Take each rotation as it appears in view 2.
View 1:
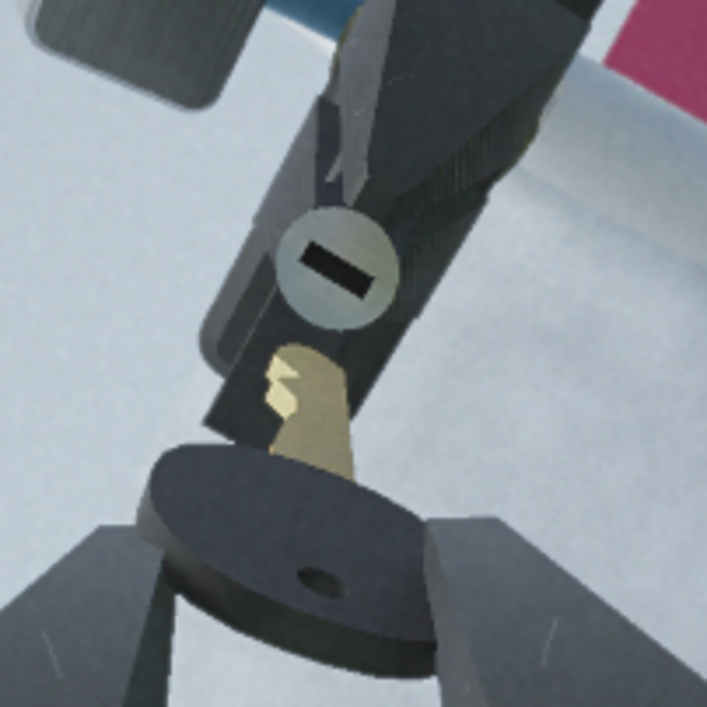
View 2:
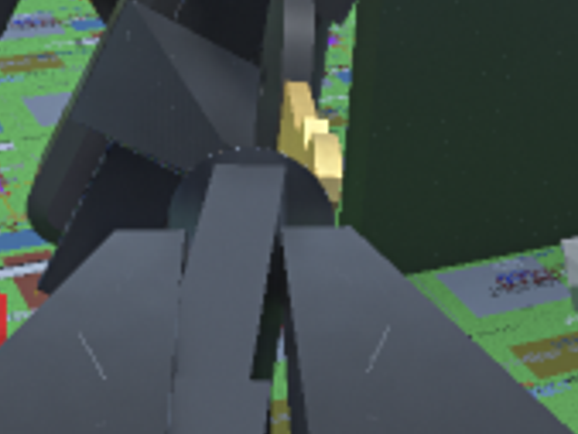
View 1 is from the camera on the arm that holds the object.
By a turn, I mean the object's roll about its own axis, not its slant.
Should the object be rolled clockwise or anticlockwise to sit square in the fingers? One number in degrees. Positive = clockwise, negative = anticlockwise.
+23

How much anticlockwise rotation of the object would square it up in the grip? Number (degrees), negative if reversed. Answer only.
-23

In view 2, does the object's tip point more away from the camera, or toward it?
toward
